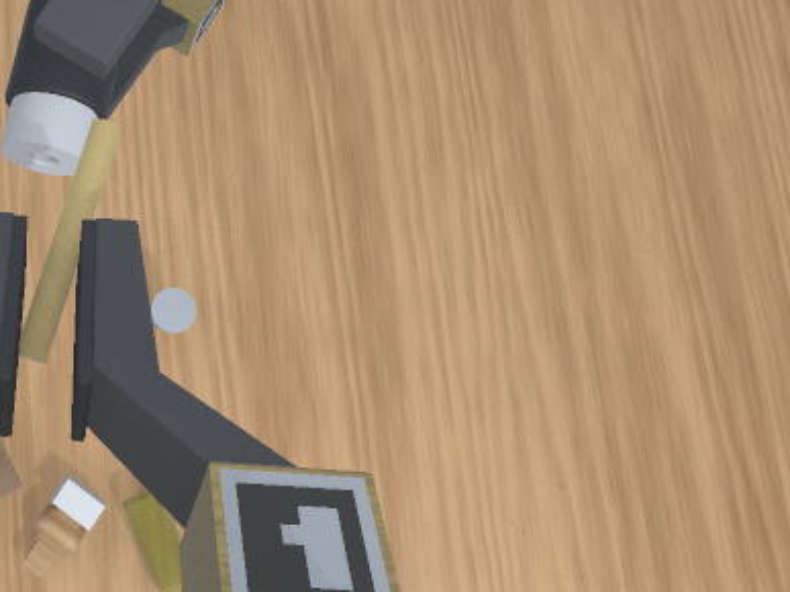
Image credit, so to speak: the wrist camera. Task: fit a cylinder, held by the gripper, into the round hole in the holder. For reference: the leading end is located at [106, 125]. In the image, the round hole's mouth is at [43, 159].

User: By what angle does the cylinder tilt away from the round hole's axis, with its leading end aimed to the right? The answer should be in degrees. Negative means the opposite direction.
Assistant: 5
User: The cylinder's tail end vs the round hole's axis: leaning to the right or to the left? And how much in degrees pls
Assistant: left, 5°
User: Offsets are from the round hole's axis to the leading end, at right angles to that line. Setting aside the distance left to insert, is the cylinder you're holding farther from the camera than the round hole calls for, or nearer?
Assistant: Nearer
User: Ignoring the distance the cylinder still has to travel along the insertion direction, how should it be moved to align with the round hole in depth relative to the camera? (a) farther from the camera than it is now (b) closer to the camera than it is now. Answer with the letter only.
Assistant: a
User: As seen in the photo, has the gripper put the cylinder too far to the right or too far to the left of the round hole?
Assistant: It has put it too far to the right.
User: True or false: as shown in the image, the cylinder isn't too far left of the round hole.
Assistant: True
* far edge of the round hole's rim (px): [42, 164]
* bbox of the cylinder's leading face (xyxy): [91, 118, 121, 132]
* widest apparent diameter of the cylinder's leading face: 30 px
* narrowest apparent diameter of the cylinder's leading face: 11 px
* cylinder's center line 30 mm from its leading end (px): [45, 313]
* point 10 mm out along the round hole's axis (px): [31, 211]
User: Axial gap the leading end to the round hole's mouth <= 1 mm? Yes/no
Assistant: yes
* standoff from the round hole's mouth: 0.4 mm
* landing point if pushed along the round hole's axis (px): [106, 123]
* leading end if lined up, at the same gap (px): [42, 161]
